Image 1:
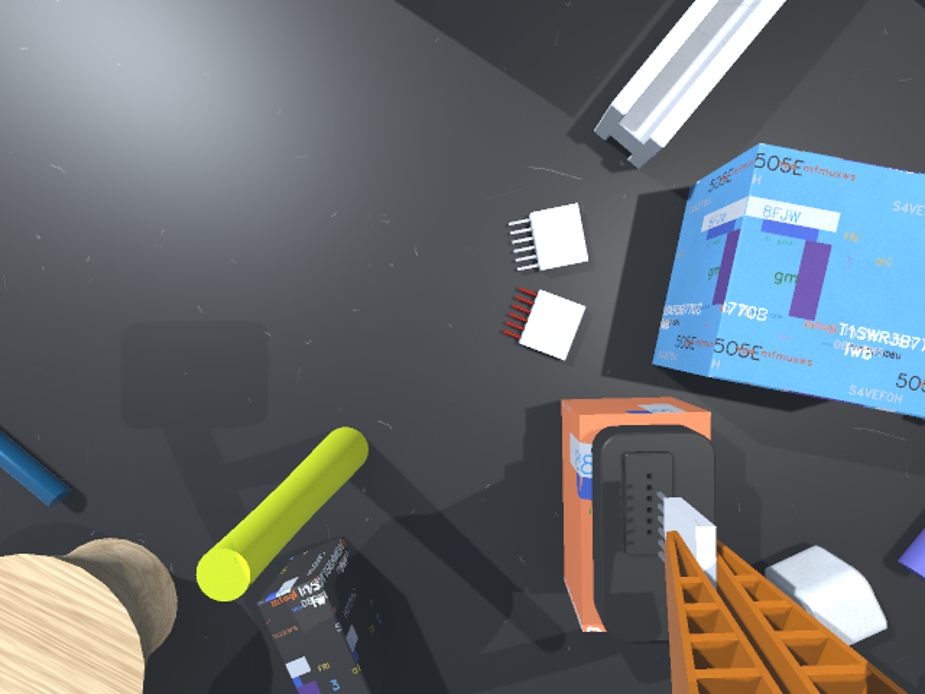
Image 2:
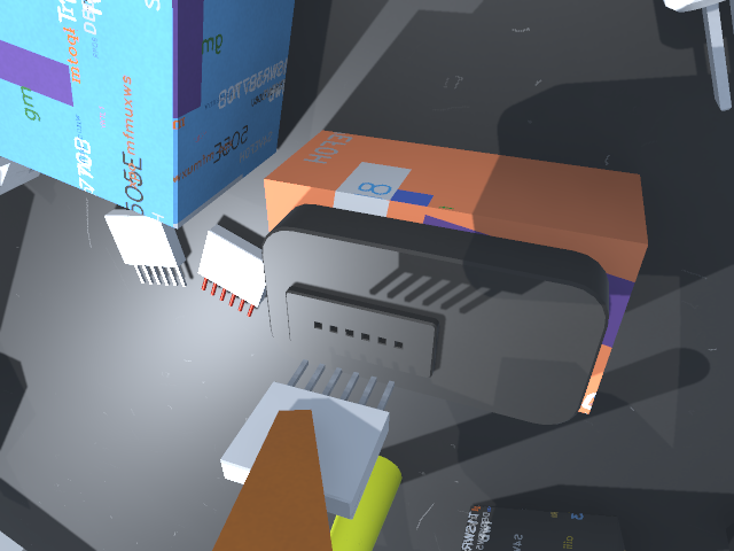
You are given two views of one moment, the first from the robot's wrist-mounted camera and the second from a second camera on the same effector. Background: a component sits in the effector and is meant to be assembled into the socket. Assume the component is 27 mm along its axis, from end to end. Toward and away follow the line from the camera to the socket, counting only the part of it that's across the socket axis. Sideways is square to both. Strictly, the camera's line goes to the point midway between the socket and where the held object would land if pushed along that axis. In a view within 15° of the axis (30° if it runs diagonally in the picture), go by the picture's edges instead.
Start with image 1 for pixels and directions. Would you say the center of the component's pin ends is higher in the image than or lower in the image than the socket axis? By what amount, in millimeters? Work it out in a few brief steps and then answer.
Leading end at (659, 523), socket at (649, 504)
Gap along the axis ≈ 9.8 mm
Pushed straight in, it lands at (647, 510)
Its miss has a component of 5.5 px toward the bottom of the picture
Scale that way ≈ 3.2 px/mm
Offset = 5.5 / 3.2 = 1.7 mm
Answer: Lower, 1.7 mm
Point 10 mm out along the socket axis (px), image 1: (662, 518)
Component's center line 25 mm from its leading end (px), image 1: (703, 570)
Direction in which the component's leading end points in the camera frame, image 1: [0.01, -0.06, 1.00]
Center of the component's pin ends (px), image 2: (348, 372)
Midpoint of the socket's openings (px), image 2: (357, 335)
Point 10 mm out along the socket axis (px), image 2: (339, 367)
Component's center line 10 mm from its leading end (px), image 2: (327, 410)
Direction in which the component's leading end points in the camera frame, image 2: [0.33, -0.53, 0.78]
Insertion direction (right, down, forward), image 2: [0.34, -0.53, 0.78]
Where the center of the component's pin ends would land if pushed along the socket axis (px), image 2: (365, 340)
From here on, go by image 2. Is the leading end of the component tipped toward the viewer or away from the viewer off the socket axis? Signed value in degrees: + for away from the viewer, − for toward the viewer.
0
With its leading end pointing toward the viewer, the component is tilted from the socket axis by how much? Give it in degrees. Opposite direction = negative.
0
